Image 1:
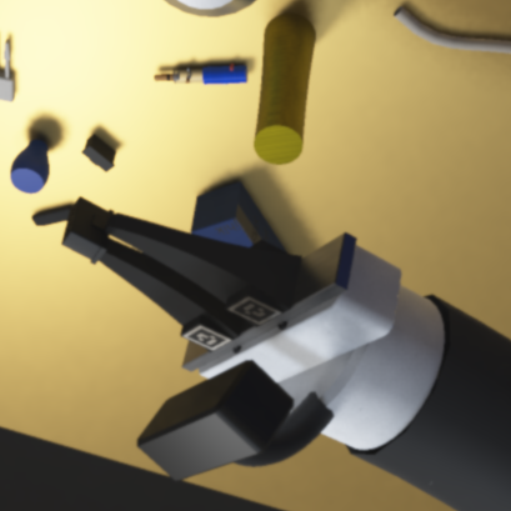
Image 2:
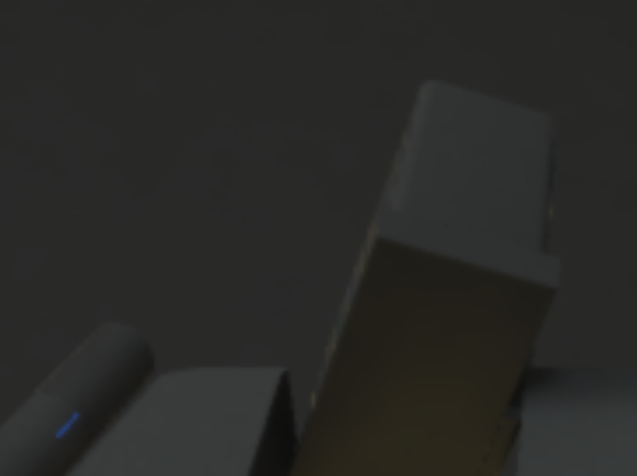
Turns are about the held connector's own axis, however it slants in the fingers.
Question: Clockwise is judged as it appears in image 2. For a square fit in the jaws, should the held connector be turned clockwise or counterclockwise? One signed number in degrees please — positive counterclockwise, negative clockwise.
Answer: 20
